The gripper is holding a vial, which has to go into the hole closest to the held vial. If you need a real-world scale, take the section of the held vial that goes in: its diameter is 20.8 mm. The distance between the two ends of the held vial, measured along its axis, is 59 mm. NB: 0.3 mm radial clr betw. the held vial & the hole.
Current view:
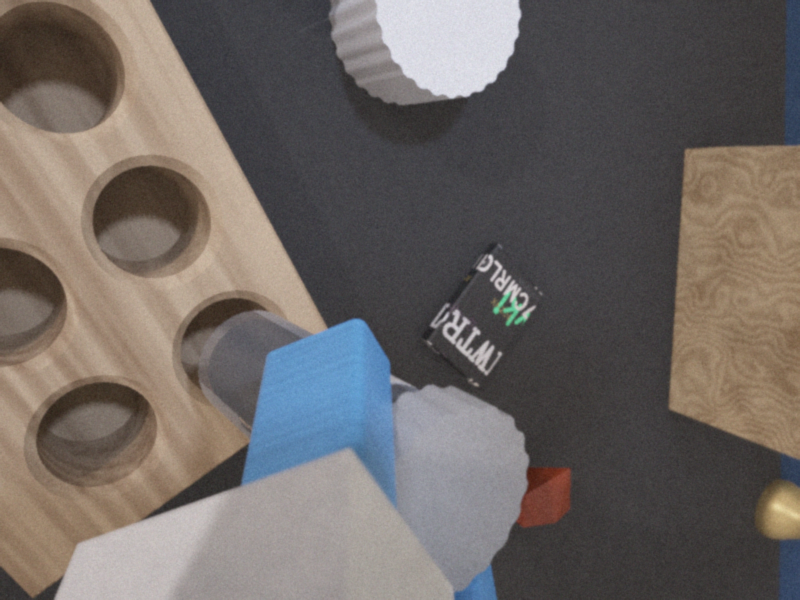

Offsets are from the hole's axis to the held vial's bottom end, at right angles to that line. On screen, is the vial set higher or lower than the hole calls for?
higher
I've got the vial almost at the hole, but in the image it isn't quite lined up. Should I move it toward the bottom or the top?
bottom
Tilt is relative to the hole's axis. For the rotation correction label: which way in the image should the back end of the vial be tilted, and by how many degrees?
Left, 7°
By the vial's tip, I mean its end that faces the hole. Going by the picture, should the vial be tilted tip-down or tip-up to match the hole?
tip-down
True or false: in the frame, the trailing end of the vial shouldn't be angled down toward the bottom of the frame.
True
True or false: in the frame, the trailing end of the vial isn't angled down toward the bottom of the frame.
False
